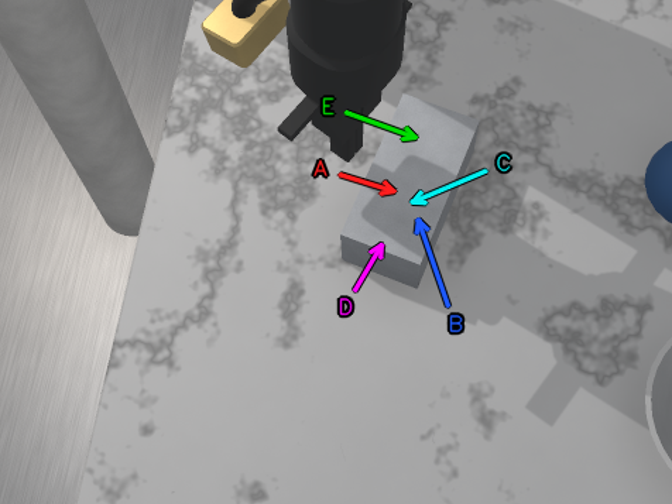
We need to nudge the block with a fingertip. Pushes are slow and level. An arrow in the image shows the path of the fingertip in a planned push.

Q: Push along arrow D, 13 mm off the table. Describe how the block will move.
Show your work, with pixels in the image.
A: The push goes from [355, 290] to [381, 245].
In the image, it goes mostly up.
The center of mass is at [410, 190]. Projected to the push's height, it's at [409, 197].
The push's line passes through the center of mass.
Pushing up, through the center of mass, slides it with almost no turn.
Answer: It slides along with almost no turn.
